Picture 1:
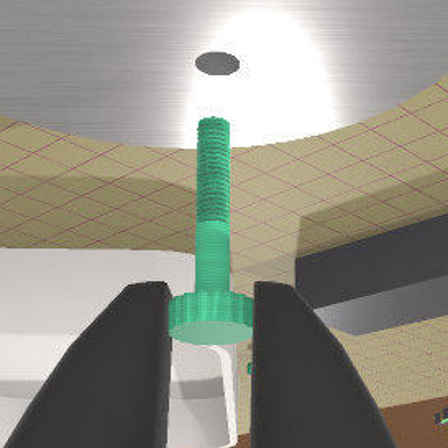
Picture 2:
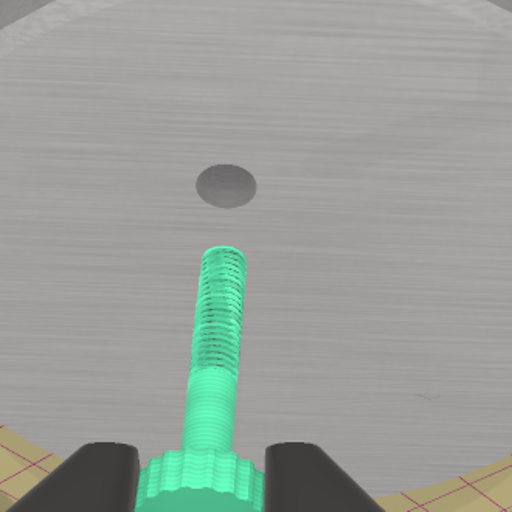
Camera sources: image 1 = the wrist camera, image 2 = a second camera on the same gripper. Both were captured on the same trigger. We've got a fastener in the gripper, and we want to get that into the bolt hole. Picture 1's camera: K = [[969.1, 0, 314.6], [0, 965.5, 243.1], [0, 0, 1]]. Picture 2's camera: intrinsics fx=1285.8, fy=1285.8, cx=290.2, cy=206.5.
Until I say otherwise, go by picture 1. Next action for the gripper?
It's lined up and straight, so guide it straight in.
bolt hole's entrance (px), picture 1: [217, 64]
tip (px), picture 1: [213, 124]
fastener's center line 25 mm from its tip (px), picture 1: [212, 325]
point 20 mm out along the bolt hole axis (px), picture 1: [213, 213]
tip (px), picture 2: [224, 260]
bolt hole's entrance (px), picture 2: [226, 186]
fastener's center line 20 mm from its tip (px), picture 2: [206, 454]
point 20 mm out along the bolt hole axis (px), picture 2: [215, 360]
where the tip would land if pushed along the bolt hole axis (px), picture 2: [228, 190]
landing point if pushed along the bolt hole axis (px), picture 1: [215, 61]

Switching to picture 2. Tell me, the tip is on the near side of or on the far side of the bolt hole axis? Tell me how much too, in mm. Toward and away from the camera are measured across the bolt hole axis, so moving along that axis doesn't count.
0 mm
